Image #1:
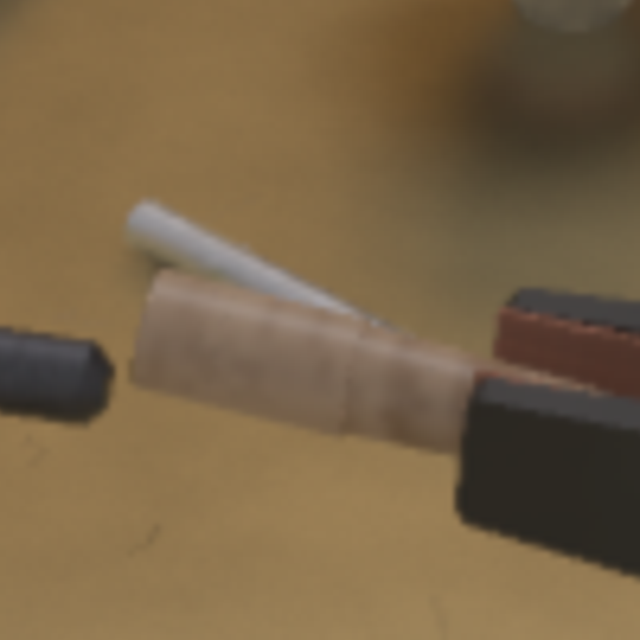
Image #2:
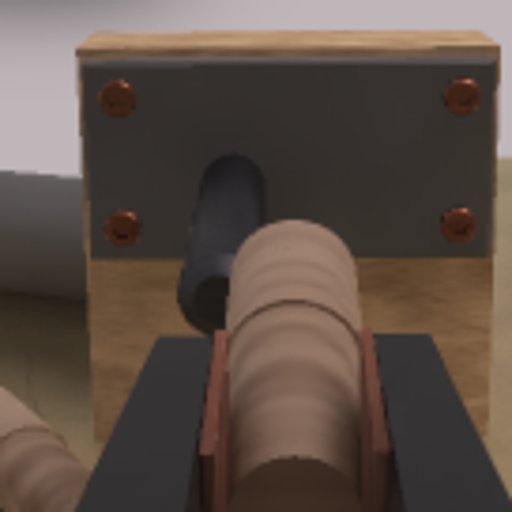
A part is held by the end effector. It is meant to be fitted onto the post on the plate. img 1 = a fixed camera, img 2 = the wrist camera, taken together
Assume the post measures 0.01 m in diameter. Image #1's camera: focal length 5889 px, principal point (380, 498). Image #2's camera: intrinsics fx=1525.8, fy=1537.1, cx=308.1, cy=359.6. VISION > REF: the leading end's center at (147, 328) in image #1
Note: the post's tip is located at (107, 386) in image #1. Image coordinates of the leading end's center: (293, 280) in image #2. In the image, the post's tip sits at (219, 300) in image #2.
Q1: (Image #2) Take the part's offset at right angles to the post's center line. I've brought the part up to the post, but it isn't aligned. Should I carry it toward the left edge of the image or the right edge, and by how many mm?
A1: The left edge, 8.4 mm
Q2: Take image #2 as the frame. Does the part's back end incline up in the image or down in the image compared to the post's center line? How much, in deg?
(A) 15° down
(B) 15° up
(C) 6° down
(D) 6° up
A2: C
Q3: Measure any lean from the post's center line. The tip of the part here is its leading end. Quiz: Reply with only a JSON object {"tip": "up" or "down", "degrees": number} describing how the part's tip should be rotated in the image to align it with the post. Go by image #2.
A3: {"tip": "down", "degrees": 6}
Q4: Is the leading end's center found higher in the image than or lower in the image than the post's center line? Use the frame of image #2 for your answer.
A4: higher
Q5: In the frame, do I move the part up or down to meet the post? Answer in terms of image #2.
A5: down
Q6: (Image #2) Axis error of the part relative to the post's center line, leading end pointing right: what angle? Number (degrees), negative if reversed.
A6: +1
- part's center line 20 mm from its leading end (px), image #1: (315, 369)
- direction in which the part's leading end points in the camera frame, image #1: [-0.97, -0.24, 0.10]
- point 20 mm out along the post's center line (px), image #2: (213, 352)
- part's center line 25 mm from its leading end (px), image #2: (294, 369)
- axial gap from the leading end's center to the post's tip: 2.5 mm
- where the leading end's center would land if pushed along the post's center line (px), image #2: (293, 274)
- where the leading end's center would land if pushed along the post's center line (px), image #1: (125, 325)
